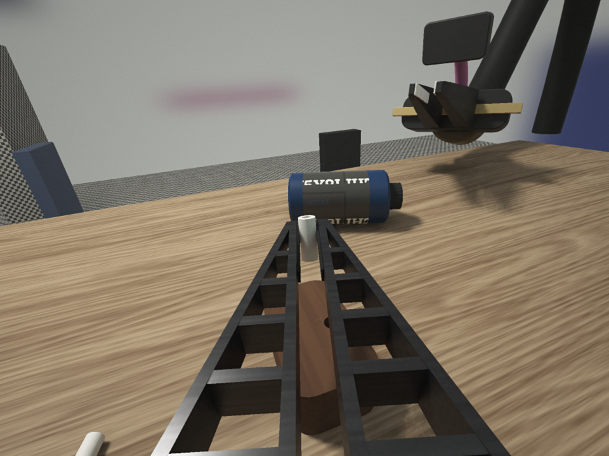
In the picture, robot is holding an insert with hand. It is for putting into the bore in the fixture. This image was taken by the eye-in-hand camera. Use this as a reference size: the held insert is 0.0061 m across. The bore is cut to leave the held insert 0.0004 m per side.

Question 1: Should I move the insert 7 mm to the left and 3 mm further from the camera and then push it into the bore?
Not yet. That move goes the wrong way. Tilt the insert's rear end 14 degrees nearer to the camera, pivoting on its lower end. Move the insert 7 mm to the right and 3 mm further from the camera. Then push it straight in.
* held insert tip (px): x=310, y=259
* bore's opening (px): x=331, y=322
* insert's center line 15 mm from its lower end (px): x=306, y=218
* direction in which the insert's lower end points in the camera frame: [0.08, 0.97, 0.22]
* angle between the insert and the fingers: 110 degrees
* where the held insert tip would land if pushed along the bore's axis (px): x=314, y=327
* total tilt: 14 degrees
